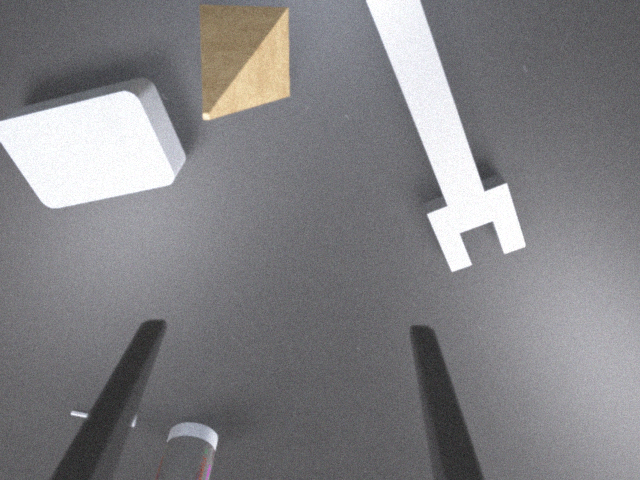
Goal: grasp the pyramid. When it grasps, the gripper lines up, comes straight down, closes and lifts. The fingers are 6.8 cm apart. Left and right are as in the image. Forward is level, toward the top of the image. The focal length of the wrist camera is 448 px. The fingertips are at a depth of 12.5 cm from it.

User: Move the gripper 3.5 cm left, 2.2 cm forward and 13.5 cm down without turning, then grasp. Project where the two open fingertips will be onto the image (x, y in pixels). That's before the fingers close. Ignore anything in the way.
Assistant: (170, 92) and (306, 94)

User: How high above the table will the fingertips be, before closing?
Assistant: 4.9 cm

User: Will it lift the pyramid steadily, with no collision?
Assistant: Yes.

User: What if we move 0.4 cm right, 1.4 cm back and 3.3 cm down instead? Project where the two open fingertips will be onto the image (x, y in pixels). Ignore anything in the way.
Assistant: (214, 284) and (404, 288)

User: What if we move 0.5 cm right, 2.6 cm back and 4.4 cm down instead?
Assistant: (226, 287) and (399, 290)

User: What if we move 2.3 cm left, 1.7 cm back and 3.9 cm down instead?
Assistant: (144, 278) and (326, 282)

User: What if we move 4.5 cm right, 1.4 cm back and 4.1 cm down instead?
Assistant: (327, 272) and (511, 275)

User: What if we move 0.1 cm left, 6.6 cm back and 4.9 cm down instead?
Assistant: (225, 347) and (375, 351)

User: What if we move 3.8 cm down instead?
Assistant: (199, 243) and (394, 247)

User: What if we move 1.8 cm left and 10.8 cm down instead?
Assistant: (196, 156) and (339, 159)

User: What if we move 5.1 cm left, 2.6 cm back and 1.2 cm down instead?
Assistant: (40, 349) and (242, 354)
